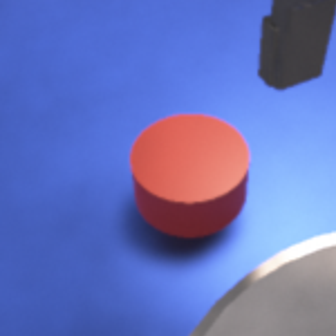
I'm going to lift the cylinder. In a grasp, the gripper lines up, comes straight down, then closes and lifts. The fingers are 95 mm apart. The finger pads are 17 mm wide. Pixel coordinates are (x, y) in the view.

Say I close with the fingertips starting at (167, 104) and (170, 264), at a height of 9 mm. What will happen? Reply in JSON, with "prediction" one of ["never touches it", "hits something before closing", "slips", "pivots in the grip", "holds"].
{"prediction": "holds"}
